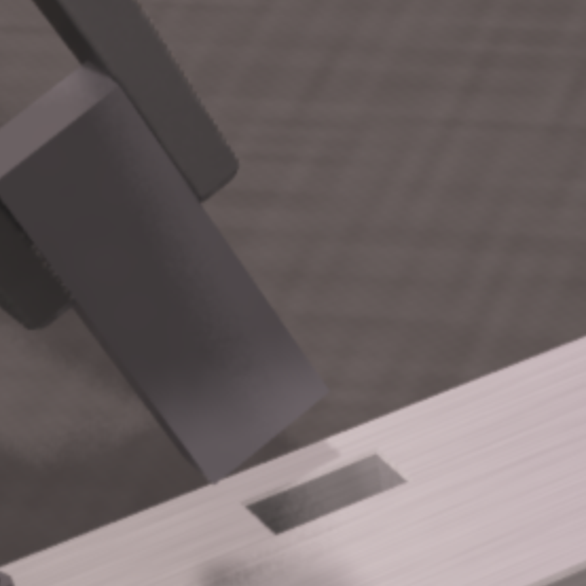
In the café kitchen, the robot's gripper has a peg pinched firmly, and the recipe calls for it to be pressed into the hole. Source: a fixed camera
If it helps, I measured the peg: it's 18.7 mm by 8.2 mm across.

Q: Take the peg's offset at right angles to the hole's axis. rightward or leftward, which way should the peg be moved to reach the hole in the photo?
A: rightward
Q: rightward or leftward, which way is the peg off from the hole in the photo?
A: leftward
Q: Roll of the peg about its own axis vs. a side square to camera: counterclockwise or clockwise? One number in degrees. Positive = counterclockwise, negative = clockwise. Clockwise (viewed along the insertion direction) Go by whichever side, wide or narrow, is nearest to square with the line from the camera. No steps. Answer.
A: 8
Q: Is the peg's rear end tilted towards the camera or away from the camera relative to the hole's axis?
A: towards
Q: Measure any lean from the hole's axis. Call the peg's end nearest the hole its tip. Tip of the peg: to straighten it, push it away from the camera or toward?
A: Toward
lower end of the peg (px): [256, 424]
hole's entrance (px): [326, 490]
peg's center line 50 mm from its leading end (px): [55, 143]
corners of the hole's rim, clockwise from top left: [244, 502], [375, 450], [408, 479], [276, 532]
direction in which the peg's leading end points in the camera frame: [0.32, 0.61, 0.72]
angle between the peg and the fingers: 12°
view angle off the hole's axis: 56°
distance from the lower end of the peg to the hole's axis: 7 mm
